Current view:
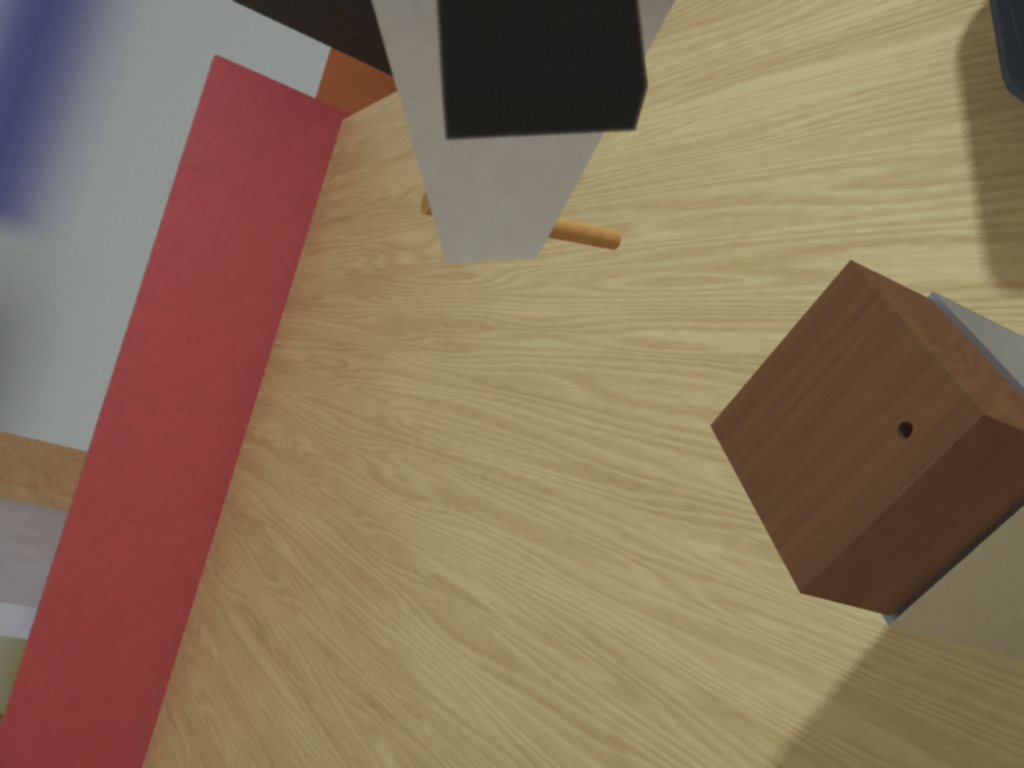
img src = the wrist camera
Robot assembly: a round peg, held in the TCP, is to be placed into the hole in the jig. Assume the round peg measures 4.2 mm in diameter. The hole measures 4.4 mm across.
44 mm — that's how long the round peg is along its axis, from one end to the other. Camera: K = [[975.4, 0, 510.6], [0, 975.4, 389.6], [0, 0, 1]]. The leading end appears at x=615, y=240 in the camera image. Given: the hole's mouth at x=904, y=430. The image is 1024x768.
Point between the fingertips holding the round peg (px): x=489, y=221
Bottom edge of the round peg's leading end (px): x=612, y=249
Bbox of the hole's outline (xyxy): [896, 421, 912, 439]
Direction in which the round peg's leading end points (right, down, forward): [0.85, 0.08, 0.52]
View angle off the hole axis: 41 degrees
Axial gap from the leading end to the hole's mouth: 83.4 mm
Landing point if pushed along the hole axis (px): x=880, y=355
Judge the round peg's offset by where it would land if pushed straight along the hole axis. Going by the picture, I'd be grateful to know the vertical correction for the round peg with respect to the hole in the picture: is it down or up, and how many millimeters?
Down, 14.3 mm
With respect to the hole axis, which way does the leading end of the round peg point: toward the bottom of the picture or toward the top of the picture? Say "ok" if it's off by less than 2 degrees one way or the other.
Up
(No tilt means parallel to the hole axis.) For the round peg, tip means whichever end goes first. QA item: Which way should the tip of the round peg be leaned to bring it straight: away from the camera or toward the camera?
The tip should be leaned 6° toward the camera.
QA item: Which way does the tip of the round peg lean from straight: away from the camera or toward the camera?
The tip leans 6° away from the camera.
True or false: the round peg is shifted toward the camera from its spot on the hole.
False
